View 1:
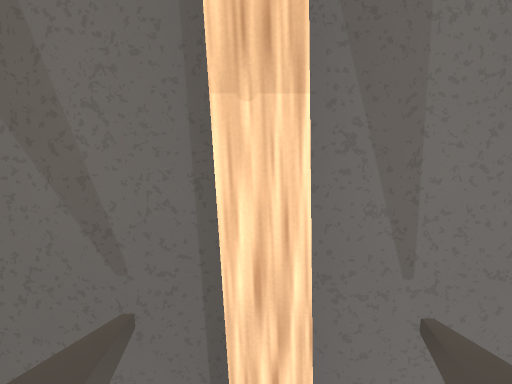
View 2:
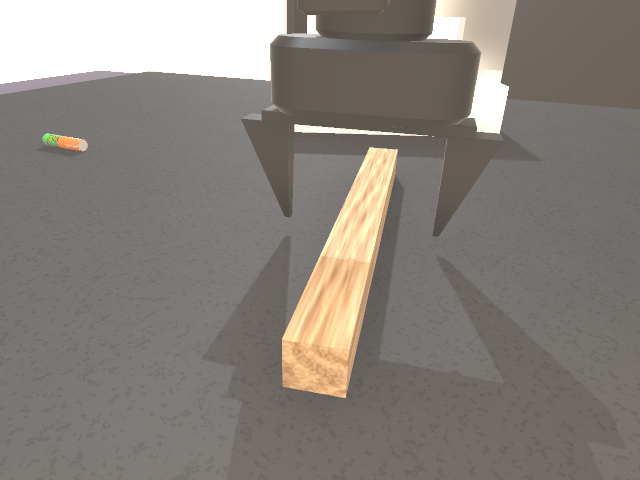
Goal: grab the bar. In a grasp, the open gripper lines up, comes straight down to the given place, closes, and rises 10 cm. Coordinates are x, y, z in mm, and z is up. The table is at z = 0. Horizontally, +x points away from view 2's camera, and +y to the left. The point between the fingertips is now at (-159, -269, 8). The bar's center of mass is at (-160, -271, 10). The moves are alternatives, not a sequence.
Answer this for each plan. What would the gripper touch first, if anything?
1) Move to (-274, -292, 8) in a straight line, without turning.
The bar
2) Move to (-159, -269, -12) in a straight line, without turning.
The table
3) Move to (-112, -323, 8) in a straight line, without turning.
The bar
